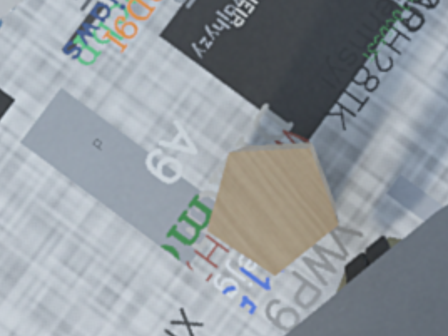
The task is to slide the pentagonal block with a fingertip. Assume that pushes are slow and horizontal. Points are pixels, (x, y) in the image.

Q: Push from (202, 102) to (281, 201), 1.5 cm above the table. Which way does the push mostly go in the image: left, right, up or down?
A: down

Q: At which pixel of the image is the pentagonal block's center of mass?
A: (277, 197)

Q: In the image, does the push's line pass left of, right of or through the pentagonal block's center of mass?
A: Through it

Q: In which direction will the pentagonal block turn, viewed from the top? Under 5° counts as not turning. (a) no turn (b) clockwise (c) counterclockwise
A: a
